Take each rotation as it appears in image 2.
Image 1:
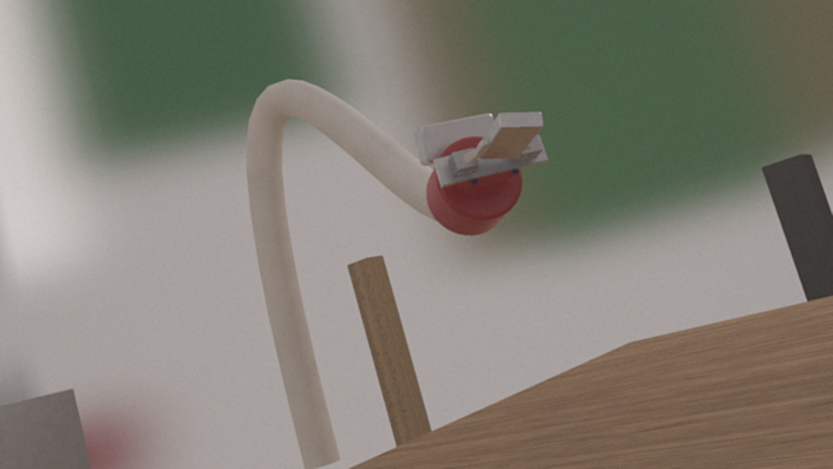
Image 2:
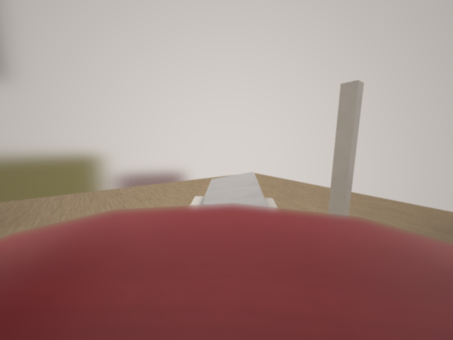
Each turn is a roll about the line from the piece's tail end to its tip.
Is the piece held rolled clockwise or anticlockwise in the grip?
Anticlockwise
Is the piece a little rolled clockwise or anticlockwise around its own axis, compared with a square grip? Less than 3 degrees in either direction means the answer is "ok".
Anticlockwise
